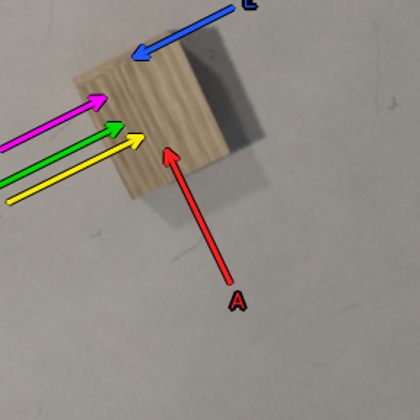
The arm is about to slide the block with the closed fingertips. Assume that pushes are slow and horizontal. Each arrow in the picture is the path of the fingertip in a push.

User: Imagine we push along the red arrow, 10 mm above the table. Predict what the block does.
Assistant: It slides along with almost no turn.
